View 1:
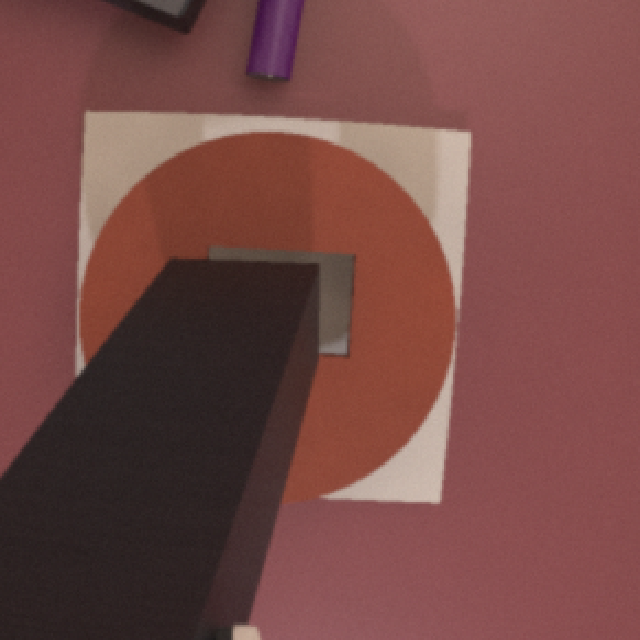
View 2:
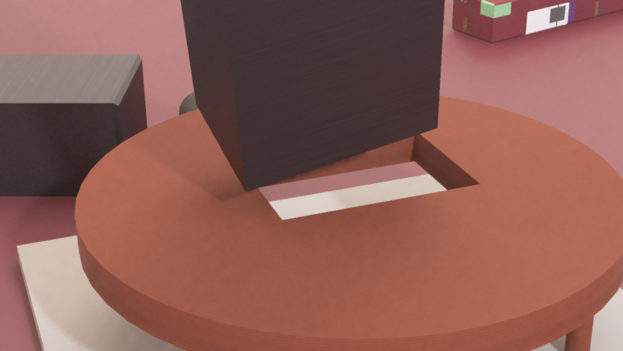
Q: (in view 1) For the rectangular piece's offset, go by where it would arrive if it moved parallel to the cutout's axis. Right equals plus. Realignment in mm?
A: 8.8 mm

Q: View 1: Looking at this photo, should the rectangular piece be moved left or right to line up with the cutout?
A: It should be moved right.

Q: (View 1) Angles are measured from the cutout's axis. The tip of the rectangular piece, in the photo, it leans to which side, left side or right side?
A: right

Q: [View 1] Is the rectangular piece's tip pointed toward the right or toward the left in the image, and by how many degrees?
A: Toward the right, 9°

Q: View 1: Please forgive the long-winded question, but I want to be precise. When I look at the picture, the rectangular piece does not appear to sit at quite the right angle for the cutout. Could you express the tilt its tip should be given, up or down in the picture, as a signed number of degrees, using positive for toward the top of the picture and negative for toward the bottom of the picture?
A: -17°

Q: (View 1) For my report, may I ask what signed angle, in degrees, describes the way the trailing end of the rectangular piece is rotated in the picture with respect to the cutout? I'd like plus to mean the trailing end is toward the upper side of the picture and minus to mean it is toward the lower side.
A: -17°

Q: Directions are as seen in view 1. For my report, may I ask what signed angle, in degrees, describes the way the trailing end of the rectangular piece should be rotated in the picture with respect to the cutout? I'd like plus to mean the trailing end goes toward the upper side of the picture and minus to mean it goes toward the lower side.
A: +17°

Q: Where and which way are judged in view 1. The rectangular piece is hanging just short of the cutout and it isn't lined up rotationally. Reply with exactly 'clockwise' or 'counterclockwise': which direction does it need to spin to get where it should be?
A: clockwise

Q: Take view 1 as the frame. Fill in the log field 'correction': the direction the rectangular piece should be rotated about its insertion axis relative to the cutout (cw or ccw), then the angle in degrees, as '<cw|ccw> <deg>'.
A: cw 3

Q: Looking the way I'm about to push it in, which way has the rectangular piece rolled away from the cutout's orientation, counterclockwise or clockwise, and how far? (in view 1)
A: Counterclockwise, 3°.
